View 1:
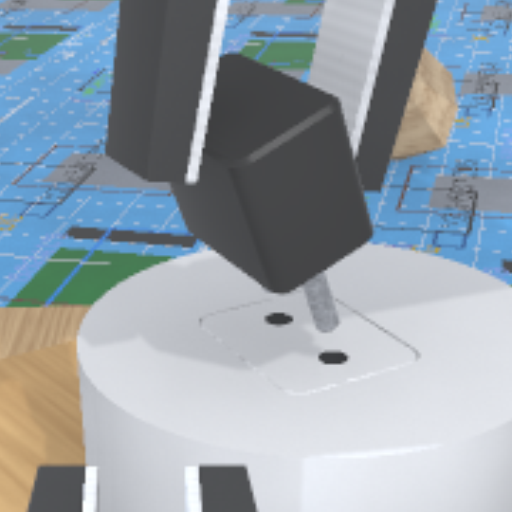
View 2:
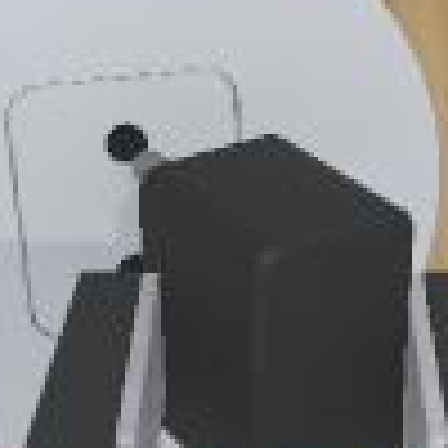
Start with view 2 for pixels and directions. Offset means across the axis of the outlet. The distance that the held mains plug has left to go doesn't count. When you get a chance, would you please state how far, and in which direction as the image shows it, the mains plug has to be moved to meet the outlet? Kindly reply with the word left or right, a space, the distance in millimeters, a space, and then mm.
left 1.3 mm
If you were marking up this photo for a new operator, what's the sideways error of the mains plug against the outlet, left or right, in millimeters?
Right, 1.3 mm
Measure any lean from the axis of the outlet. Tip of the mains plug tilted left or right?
Left
